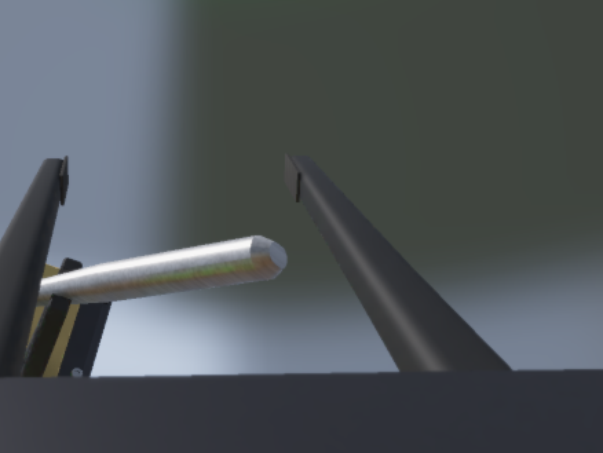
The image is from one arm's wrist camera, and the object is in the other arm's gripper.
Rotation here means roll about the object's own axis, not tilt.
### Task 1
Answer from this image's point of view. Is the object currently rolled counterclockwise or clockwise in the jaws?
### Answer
counterclockwise
